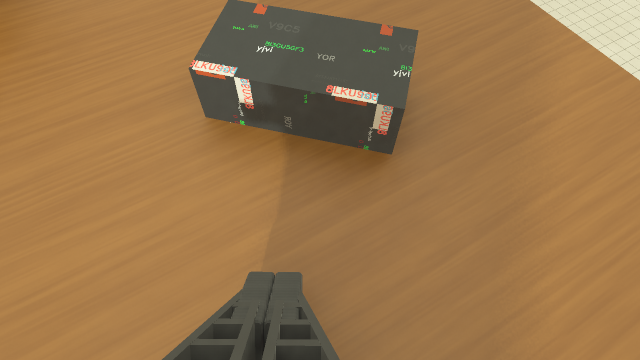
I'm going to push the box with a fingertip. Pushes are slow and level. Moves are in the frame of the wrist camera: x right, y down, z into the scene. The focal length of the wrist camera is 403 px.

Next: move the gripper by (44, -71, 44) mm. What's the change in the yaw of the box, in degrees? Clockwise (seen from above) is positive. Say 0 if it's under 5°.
-23
